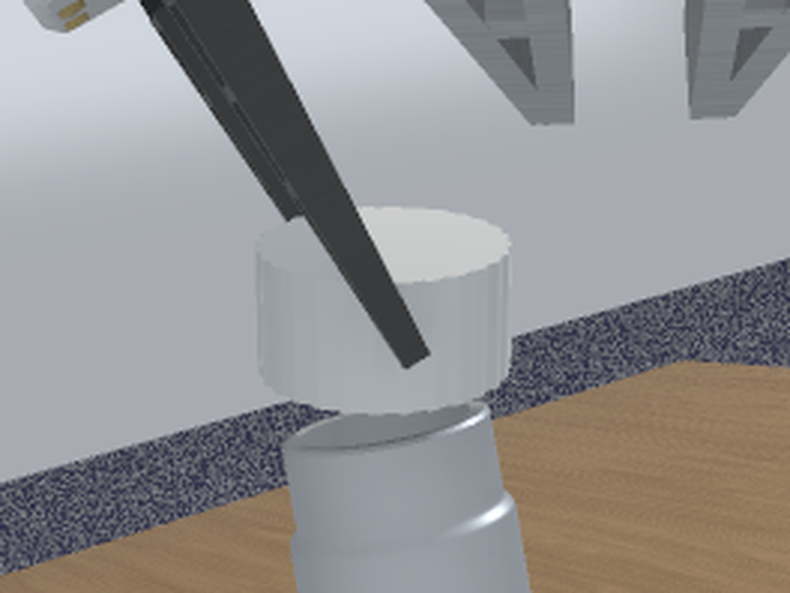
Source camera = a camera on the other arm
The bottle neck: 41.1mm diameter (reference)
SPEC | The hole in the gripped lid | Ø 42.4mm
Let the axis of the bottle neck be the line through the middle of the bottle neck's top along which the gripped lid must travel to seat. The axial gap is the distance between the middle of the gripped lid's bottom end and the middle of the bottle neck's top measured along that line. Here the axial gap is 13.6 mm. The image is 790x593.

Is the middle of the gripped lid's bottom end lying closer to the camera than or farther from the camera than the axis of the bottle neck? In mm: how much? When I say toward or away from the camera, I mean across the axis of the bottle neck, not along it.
Unclear from this view: somewhere between 22.0 mm closer and 9.0 mm closer. I'd look again from closer, or from another side.
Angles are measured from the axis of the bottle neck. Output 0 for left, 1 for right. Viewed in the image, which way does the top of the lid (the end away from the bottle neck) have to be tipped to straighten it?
0
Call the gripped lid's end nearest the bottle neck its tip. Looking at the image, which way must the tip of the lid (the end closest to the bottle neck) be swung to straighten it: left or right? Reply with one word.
right
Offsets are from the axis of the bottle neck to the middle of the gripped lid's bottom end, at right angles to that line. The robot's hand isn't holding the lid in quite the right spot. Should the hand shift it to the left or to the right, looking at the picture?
It should shift it to the left.
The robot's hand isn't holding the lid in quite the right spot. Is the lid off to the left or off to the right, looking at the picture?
It's off to the right.
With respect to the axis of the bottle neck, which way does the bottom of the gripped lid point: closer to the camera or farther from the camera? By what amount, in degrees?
13° farther
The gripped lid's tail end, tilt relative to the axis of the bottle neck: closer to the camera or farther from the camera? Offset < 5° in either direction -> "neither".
closer
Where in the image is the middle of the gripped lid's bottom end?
(384, 364)
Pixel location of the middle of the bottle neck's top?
(385, 423)
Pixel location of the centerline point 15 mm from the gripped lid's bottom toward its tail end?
(384, 288)
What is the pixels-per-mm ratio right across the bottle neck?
5.1
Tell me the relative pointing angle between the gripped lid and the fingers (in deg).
31
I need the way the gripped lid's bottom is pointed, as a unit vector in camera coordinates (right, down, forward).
[-0.01, 0.97, 0.24]
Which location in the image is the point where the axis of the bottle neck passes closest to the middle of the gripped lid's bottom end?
(373, 354)
